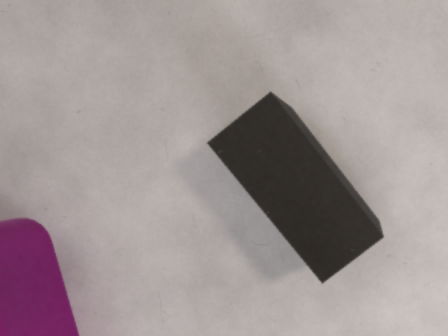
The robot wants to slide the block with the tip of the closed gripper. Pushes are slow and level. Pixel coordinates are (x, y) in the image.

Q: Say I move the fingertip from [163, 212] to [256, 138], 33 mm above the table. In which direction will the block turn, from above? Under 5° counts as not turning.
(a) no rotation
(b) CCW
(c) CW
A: c
